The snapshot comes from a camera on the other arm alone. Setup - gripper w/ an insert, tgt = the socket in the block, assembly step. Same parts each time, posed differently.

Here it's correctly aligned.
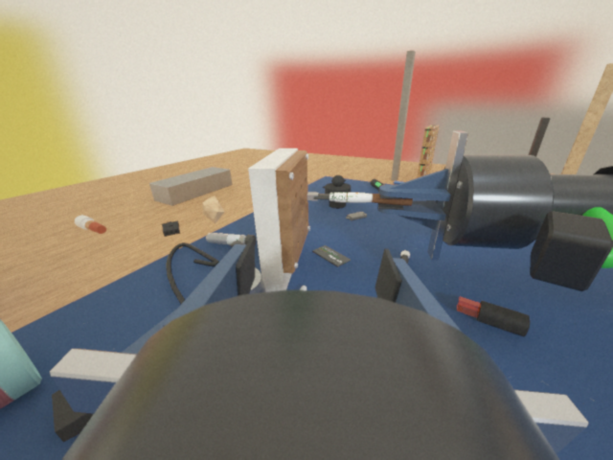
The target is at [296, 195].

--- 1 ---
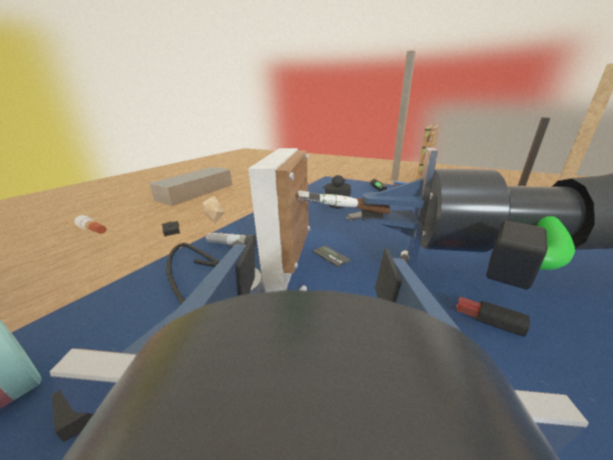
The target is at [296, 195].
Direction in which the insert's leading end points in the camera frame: [-0.98, -0.11, -0.18]
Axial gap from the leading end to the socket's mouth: 1.4 mm

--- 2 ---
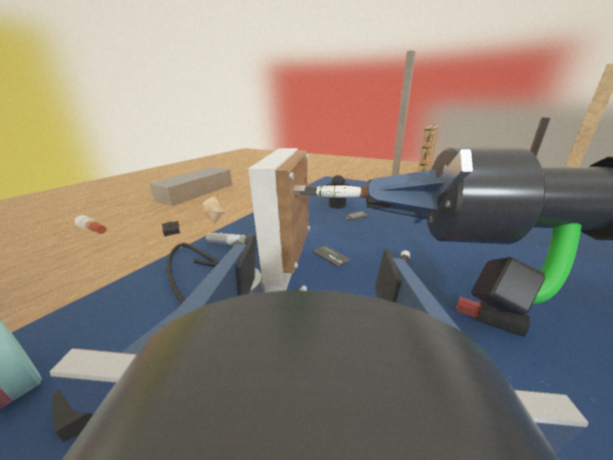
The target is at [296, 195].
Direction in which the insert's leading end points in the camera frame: [-0.99, -0.05, 0.15]
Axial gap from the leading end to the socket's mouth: 0.1 mm

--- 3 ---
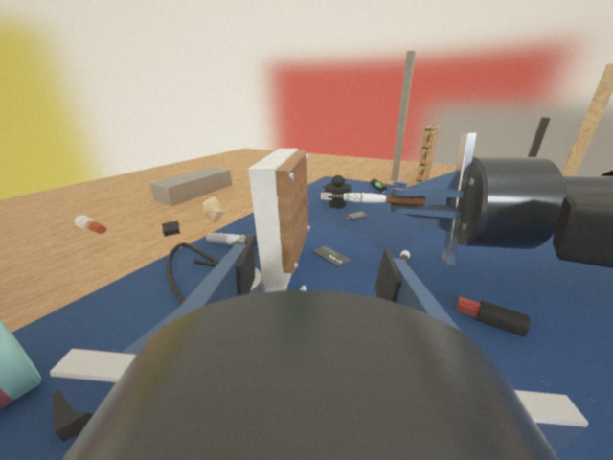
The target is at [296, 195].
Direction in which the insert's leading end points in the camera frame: [-1.00, -0.06, 0.08]
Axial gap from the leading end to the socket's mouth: 21.7 mm

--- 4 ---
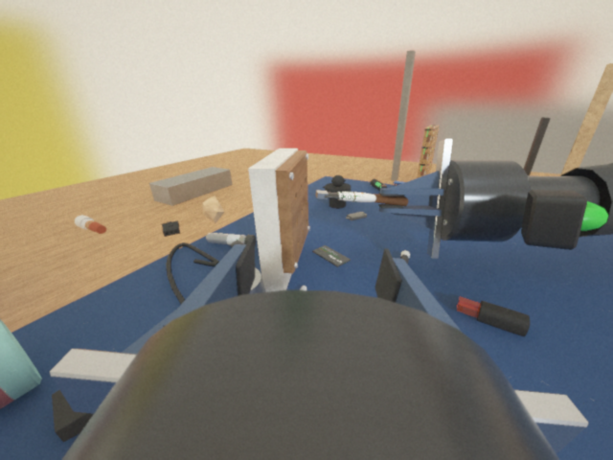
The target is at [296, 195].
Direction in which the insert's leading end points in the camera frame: [-0.98, -0.04, -0.22]
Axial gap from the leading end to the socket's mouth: 17.7 mm

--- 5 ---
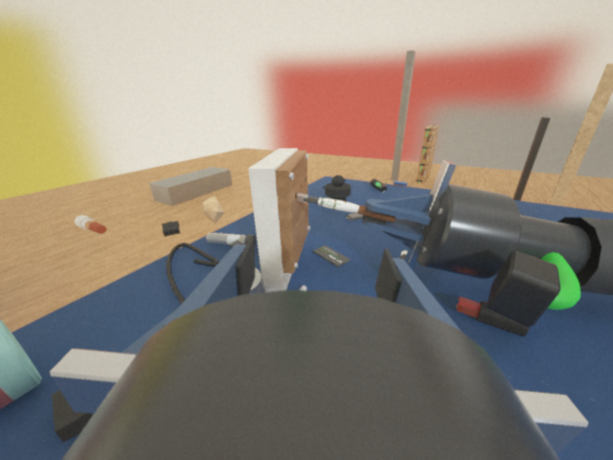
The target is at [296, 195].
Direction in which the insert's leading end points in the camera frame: [-0.97, -0.21, 0.09]
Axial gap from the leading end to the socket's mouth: 0.6 mm
